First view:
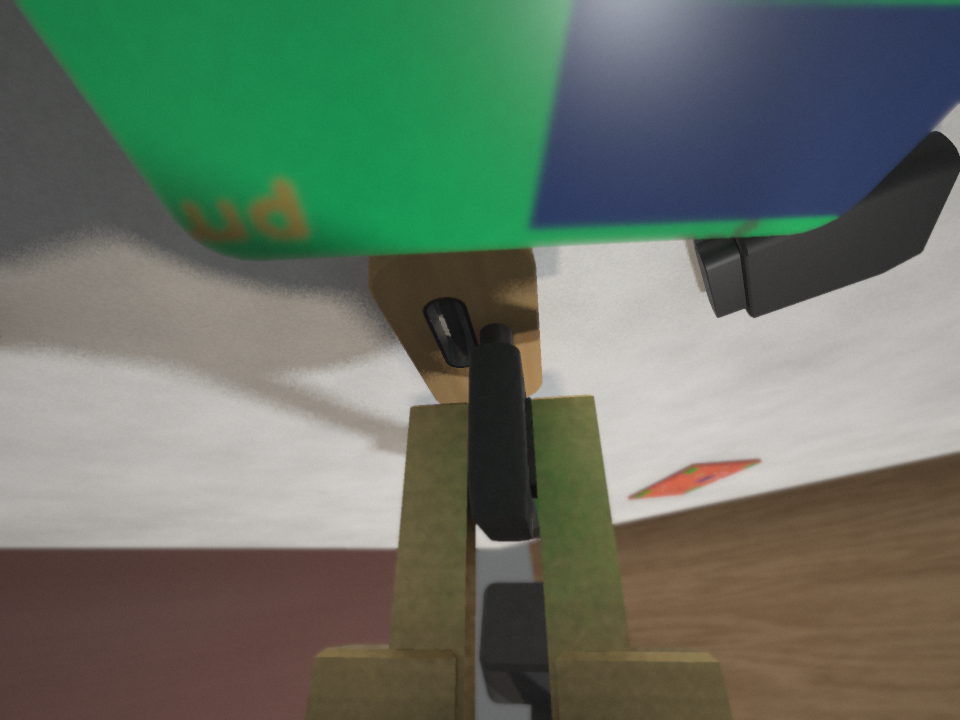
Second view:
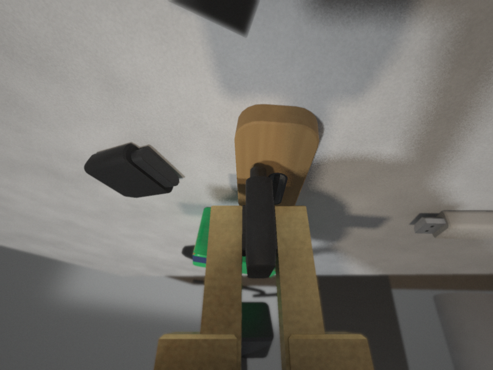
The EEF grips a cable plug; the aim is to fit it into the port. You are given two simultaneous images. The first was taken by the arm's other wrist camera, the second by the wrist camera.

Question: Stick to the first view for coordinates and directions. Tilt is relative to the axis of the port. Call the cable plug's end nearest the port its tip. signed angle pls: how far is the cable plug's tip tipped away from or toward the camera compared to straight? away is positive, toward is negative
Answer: +1.8°

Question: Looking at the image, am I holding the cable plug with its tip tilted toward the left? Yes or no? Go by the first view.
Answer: No

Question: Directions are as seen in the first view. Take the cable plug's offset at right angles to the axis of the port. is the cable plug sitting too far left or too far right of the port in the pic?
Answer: too far right

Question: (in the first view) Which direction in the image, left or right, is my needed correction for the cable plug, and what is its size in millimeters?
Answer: Left, 9.0 mm

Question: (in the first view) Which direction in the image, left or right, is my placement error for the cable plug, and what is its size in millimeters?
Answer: Right, 9.0 mm

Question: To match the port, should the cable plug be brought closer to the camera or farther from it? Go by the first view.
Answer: Closer

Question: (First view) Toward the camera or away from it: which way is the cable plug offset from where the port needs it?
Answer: Away

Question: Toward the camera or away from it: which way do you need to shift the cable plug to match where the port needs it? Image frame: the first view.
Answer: Toward
